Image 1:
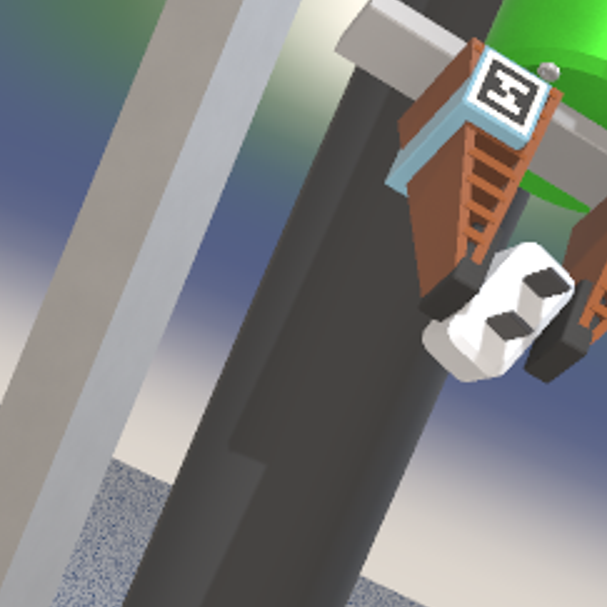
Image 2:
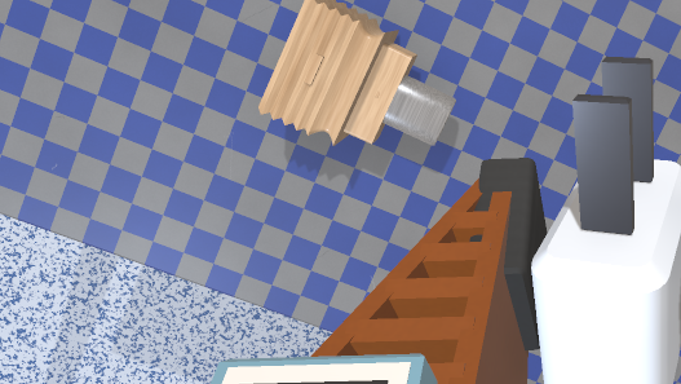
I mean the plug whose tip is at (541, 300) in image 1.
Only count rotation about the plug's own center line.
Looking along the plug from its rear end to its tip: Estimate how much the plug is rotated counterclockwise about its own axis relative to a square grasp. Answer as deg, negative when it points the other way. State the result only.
+14
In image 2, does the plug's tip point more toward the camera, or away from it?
toward
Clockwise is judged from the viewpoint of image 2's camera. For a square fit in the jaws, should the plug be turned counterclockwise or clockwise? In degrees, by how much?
counterclockwise, 14°
